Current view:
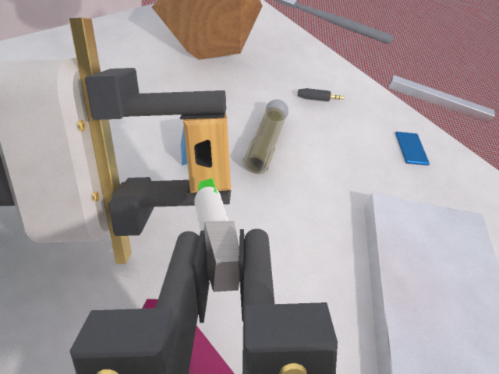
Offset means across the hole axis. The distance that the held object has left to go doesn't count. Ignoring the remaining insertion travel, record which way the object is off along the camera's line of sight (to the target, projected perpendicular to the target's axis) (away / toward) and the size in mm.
Away, 12.1 mm

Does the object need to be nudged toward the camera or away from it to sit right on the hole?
Toward it

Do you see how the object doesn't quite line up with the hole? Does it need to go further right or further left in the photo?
It needs to go further left.

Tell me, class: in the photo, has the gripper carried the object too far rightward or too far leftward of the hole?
It has carried it too far rightward.

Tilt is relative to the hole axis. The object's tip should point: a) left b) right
b

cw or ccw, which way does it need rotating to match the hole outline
ccw

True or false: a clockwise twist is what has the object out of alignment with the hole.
True

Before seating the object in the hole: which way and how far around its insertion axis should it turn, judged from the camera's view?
counterclockwise 8°

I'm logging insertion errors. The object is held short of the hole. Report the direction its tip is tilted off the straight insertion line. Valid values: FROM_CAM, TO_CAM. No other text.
TO_CAM
